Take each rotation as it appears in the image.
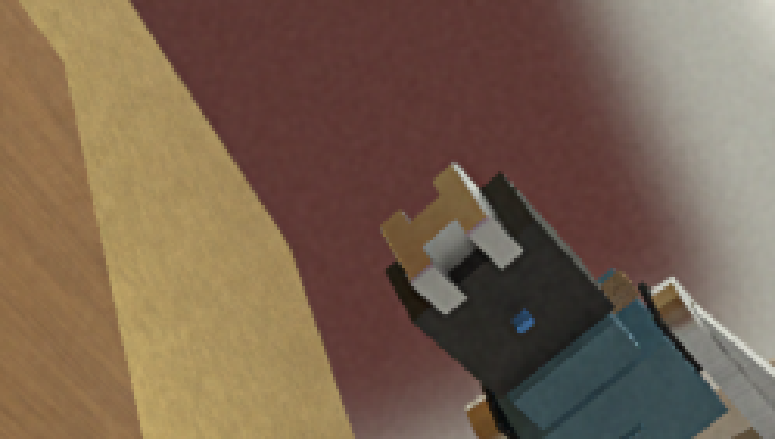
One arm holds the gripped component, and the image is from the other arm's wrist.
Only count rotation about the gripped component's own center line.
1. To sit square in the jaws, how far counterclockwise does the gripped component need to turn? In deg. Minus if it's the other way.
-9
